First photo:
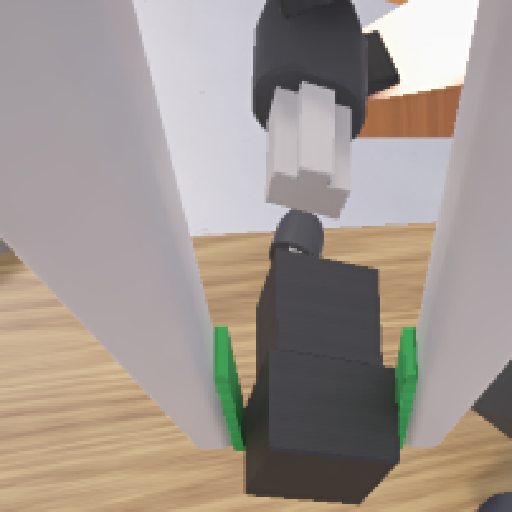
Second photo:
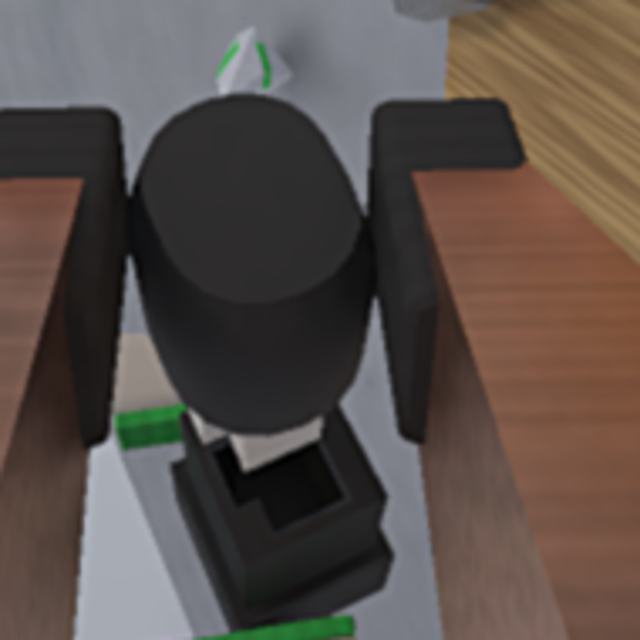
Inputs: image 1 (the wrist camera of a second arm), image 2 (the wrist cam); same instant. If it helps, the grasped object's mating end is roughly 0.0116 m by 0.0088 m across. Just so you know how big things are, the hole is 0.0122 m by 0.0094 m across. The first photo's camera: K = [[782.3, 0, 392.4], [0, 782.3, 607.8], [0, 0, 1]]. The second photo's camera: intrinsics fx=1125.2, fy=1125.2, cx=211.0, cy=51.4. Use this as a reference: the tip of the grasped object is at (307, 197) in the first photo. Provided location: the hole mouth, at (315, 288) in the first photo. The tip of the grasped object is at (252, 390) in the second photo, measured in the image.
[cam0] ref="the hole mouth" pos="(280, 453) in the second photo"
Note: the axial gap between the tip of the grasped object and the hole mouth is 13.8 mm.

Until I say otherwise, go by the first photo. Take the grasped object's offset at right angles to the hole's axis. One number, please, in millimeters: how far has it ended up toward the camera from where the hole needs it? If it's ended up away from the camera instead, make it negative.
+2.3 mm

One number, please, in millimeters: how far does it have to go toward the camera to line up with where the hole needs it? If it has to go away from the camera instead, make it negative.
-2.3 mm

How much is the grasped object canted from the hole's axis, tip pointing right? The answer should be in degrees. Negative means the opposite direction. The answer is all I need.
-2.2

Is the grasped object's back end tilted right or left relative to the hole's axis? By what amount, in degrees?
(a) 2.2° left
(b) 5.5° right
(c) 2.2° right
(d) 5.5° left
c

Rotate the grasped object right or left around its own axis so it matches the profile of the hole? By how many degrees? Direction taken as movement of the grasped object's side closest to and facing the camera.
0.6° right
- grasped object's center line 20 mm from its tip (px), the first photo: (310, 86)
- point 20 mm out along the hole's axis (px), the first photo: (312, 174)
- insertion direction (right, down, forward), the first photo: [0.04, 0.98, -0.21]
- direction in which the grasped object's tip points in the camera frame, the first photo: [0.00, 0.98, -0.21]
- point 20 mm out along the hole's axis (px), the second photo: (283, 365)
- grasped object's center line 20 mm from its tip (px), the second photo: (250, 288)
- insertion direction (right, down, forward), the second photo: [0.04, 0.63, 0.78]
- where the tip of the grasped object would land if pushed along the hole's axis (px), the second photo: (254, 448)
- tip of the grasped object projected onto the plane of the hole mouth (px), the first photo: (309, 278)
